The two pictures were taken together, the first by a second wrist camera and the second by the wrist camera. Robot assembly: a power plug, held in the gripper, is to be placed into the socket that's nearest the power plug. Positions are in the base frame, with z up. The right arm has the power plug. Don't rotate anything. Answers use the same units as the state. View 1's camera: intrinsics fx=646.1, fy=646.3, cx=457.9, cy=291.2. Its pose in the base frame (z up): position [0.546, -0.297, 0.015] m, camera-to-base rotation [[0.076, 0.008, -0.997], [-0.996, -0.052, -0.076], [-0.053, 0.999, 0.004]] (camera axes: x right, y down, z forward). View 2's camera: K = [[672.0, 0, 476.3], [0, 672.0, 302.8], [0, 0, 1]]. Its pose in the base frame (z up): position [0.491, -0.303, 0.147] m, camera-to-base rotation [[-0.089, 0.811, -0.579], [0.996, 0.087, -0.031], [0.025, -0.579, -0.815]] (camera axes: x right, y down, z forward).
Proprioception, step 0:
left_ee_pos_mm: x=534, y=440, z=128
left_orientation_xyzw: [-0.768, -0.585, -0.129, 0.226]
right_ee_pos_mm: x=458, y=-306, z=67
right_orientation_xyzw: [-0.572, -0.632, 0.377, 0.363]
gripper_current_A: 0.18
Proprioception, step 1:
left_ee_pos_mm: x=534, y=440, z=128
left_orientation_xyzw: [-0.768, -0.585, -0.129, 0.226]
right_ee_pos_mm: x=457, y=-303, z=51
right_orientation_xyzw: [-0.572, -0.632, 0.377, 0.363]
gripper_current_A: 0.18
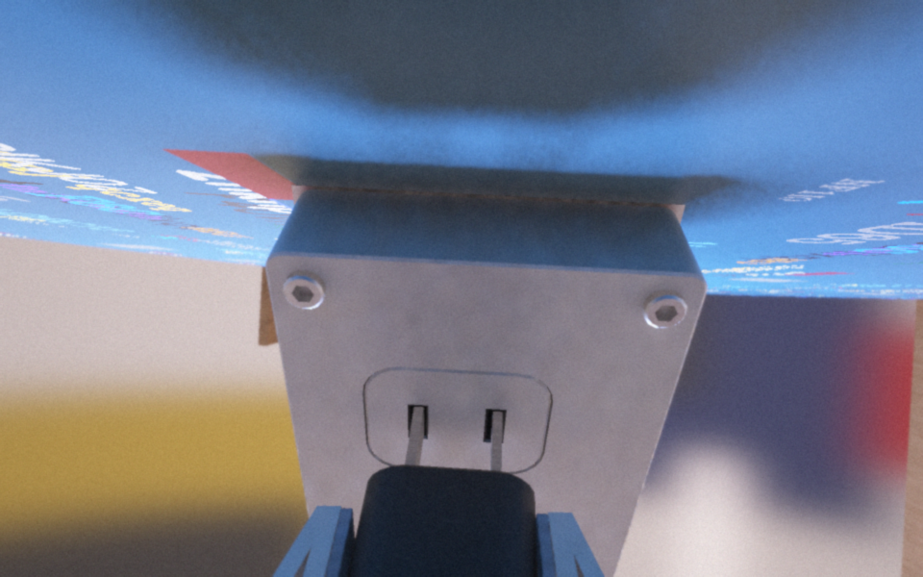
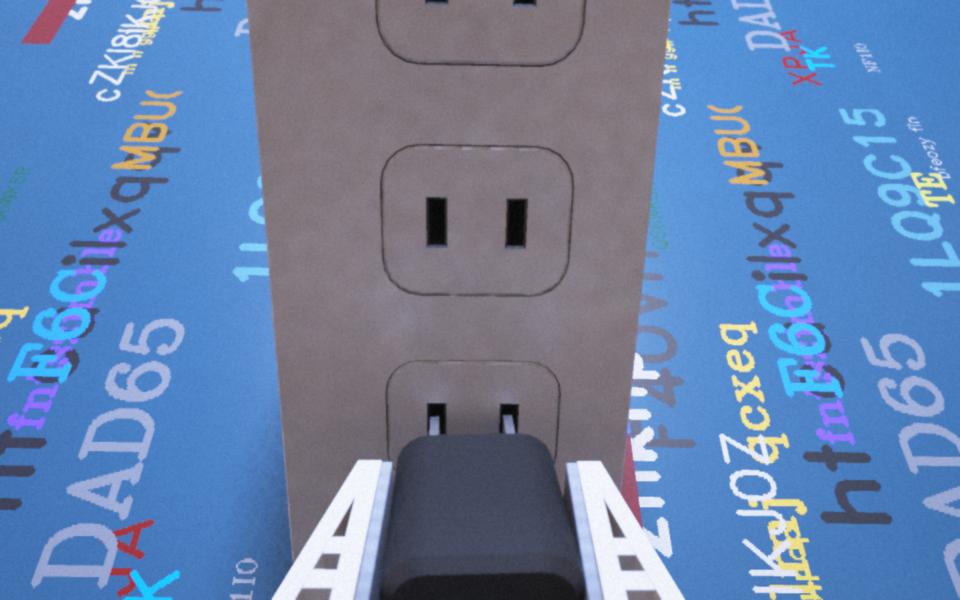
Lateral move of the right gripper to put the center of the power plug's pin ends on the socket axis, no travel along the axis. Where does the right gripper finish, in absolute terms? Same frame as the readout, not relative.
x=456, y=-303, z=52
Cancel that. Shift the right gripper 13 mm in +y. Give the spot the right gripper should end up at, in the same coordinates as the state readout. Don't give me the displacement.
x=457, y=-290, z=51
